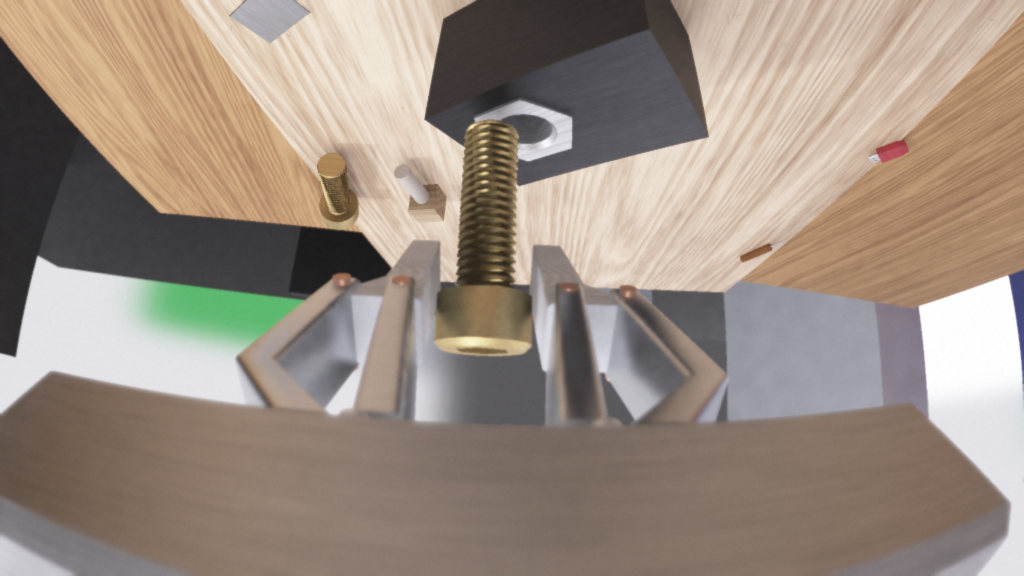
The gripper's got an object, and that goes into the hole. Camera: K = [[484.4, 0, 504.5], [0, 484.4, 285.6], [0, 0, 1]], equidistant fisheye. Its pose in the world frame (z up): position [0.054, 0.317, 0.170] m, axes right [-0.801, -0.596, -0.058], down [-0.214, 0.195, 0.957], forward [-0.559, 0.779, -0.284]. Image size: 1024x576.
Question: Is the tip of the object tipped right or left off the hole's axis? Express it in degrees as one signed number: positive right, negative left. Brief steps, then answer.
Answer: Tip at [491, 133]
50 mm back along its center line: [486, 262]
If it were straight, that would be at [481, 260]
The difference has a component of 4.6 px right
At about 3.05 px/mm, that's 4.6 / 3.05 = 1.5 mm
Its tail end leans asin(1.5 / 50) = 2° that way, so its tip points left
So: -2
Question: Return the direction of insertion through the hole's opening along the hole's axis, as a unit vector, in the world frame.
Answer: [0.00, 0.00, -1.00]
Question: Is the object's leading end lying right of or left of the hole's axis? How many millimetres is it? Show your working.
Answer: Tip at [491, 133], hole at [524, 133]
Gap along the axis ≈ 7.2 mm
Pushed straight in, it lands at [493, 117]
Its miss has a component of 32.7 px left
Scale that way ≈ 2.62 px/mm
Offset = 32.7 / 2.62 = 12.5 mm
So: Left, 12.5 mm
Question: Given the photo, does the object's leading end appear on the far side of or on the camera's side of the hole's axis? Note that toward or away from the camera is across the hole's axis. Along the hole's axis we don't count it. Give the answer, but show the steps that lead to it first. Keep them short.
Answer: Tip at [491, 133], hole at [524, 133]
Gap along the axis ≈ 7.2 mm
Pushed straight in, it lands at [493, 117]
Its miss has a component of 13.7 px towards the camera
Scale that way ≈ 1.49 px/mm
Offset = 13.7 / 1.49 = 9.2 mm
So: Camera's side
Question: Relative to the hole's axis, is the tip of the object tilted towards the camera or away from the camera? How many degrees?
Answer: Towards, 2°
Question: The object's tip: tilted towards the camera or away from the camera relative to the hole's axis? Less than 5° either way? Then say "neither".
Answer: neither
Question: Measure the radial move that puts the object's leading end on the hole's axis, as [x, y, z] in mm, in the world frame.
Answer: [-15.5, 0.4, 0.0]
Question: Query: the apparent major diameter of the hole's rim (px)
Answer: 55 px
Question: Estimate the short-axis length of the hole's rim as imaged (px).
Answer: 31 px
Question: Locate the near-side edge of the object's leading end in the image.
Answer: [492, 119]
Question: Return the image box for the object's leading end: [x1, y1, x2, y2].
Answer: [467, 119, 516, 145]
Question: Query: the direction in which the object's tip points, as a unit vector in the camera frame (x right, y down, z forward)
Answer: [0.03, -0.97, 0.25]
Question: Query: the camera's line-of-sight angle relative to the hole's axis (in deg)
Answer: 55°
